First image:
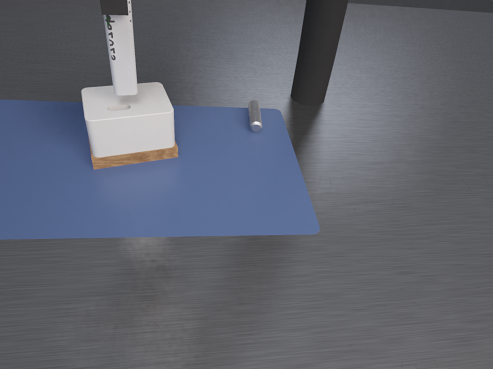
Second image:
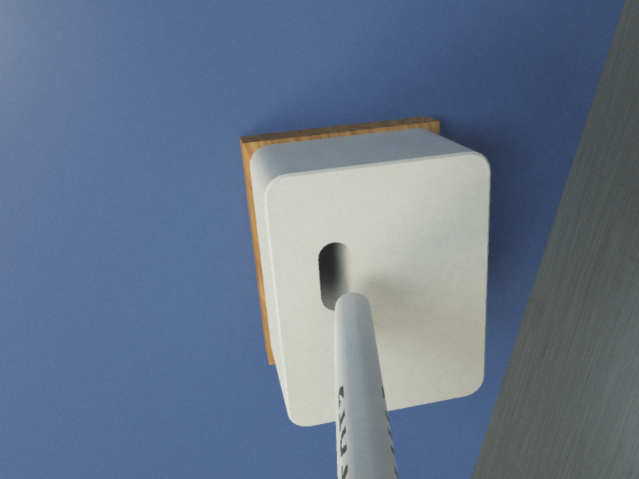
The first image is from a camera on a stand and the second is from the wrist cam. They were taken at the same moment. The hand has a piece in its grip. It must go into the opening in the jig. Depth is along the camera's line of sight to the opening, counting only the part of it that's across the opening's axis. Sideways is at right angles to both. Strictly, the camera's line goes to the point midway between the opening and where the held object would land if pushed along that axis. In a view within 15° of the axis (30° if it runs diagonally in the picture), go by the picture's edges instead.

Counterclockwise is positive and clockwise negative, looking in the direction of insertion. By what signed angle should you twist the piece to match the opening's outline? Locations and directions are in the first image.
+5°
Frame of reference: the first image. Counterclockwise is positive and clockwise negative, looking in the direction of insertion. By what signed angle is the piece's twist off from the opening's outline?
-5°
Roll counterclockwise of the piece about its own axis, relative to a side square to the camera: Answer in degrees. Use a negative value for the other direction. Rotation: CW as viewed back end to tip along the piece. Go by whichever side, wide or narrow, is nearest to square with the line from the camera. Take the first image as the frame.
0
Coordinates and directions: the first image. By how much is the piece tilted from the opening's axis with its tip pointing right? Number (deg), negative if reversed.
-1
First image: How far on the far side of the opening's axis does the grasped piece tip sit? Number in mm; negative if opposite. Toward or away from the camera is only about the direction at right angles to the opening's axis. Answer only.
0.6
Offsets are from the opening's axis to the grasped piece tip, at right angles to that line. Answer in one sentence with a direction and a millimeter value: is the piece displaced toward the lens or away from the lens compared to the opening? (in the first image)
It is displaced 0.6 mm away from the lens.
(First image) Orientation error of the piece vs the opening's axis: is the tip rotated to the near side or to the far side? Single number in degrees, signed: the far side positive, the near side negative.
12
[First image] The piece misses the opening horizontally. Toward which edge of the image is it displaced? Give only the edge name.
right
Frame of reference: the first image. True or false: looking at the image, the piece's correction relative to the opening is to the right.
False
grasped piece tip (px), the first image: [125, 91]
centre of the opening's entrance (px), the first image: [119, 107]
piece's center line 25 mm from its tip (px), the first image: [123, 67]
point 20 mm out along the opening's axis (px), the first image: [116, 87]
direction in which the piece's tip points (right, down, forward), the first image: [-0.17, 0.60, 0.78]
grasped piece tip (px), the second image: [351, 328]
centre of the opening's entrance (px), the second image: [336, 277]
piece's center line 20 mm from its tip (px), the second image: [356, 374]
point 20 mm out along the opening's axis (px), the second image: [355, 311]
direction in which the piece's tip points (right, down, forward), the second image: [0.01, -0.35, 0.94]
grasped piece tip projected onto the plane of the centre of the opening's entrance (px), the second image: [338, 302]
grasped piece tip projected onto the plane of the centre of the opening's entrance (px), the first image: [127, 106]
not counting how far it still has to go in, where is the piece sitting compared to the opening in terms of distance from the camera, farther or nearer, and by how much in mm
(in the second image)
farther, 6.9 mm
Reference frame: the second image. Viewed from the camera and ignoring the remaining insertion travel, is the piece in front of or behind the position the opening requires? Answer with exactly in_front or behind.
behind
